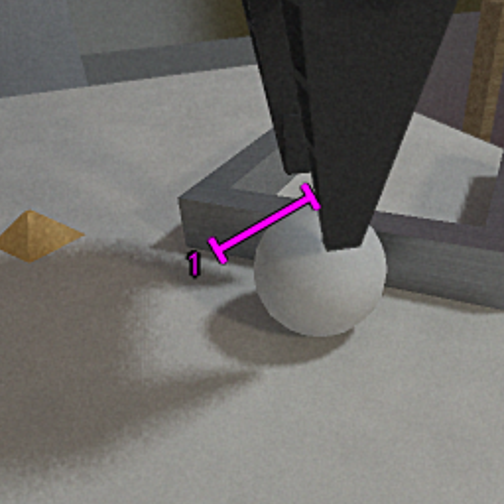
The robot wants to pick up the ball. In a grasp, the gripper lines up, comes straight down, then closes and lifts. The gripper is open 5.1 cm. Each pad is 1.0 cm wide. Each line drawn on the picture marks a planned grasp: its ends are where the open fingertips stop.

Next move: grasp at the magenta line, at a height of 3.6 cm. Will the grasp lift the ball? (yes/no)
no
